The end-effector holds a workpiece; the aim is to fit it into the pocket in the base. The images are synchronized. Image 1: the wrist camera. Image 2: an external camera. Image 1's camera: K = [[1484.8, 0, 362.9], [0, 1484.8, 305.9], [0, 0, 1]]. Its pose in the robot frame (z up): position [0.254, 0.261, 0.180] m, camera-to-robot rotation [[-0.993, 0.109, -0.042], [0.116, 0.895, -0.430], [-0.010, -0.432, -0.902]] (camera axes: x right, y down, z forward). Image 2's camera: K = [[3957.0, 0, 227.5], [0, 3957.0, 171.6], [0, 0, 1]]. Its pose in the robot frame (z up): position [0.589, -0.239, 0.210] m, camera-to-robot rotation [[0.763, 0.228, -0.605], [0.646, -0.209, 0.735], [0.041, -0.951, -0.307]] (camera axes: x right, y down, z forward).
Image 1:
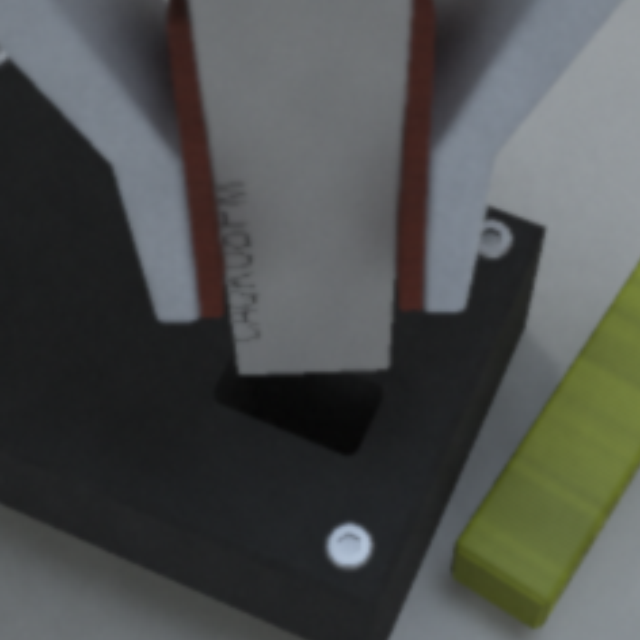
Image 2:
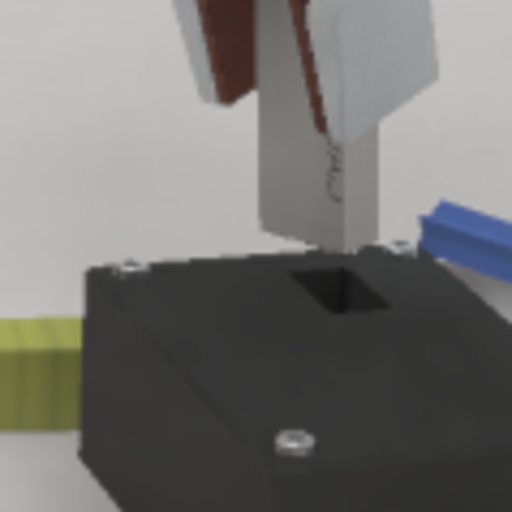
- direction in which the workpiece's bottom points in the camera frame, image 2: [0.02, 0.94, 0.33]

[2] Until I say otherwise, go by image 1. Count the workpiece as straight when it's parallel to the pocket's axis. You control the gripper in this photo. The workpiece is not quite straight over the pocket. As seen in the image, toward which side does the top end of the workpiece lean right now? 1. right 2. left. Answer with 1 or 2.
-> 1

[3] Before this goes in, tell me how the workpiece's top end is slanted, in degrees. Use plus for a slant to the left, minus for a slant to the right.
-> -2°
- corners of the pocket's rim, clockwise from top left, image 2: (286, 271), (348, 266), (394, 309), (330, 314)
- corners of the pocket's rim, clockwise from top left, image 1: (245, 329), (388, 387), (353, 460), (208, 399)
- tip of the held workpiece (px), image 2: (318, 236)

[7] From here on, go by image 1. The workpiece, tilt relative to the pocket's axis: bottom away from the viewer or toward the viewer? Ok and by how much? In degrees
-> toward, 3°
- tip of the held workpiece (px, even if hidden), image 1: (312, 342)

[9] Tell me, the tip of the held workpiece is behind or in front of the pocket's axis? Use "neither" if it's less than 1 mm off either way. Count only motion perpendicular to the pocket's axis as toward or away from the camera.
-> behind
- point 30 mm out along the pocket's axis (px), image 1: (283, 280)
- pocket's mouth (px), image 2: (339, 290)
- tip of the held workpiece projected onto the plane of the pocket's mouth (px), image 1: (315, 370)

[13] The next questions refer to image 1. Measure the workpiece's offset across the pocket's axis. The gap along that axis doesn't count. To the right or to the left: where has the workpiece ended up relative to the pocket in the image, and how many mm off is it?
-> To the right, 2 mm

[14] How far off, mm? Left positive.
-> -2 mm

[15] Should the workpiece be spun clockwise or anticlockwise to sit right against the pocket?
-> clockwise

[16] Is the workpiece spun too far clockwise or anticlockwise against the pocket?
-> anticlockwise
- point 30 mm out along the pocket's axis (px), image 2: (350, 94)
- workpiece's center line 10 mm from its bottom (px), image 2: (317, 172)
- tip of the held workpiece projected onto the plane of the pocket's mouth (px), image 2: (315, 290)
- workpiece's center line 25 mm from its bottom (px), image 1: (308, 225)
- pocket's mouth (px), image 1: (298, 393)

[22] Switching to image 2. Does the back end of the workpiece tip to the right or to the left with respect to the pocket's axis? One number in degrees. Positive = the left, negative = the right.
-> 3

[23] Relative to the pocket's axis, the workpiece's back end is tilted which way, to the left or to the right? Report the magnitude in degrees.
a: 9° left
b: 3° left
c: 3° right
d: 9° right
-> b
